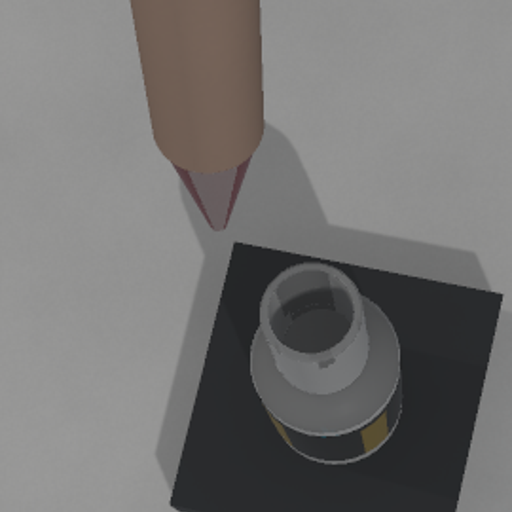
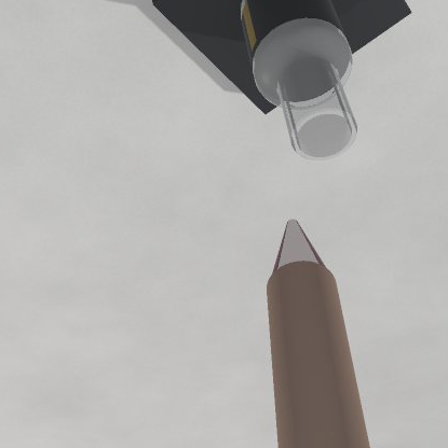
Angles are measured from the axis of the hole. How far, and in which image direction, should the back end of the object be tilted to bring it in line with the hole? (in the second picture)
2° to the right
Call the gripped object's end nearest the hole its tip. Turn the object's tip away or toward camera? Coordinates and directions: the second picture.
toward
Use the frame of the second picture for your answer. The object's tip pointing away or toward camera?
away
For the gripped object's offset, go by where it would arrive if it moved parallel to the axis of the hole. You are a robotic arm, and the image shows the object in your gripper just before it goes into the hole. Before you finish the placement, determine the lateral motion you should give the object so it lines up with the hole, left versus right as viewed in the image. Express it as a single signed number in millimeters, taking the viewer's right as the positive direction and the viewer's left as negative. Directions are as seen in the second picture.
+11.3 mm
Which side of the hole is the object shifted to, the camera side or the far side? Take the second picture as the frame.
The far side, 1.6 mm.
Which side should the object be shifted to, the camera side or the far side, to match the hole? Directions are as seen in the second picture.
The camera side, 1.6 mm.
